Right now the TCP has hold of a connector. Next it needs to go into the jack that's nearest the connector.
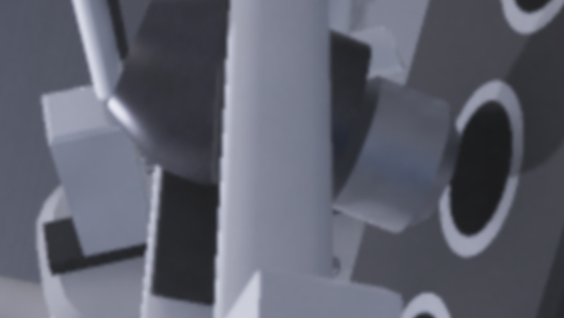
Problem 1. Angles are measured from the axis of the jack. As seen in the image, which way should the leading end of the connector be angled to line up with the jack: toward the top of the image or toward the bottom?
top

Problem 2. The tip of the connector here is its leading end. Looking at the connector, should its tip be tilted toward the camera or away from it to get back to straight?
away

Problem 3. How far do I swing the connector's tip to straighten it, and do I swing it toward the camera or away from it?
8°, away from the camera

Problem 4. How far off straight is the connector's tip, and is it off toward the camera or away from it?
8°, toward the camera

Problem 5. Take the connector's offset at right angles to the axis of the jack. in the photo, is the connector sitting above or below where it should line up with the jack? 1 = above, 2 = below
2
